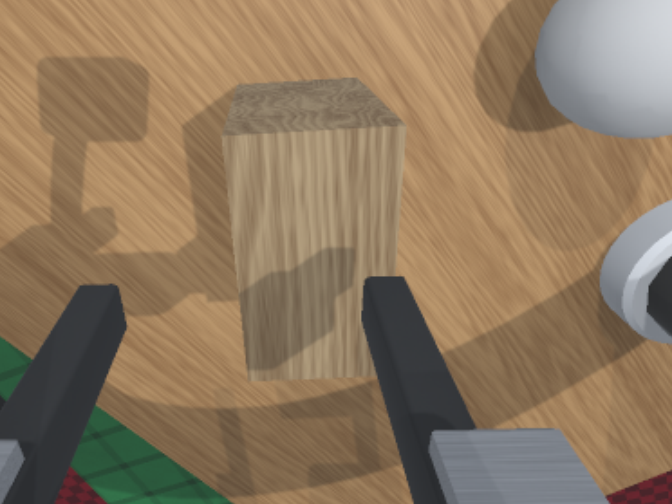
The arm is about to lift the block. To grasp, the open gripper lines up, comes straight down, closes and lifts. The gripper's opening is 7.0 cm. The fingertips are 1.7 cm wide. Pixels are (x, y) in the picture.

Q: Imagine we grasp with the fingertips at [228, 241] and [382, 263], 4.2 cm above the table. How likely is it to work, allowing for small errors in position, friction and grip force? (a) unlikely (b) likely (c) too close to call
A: b
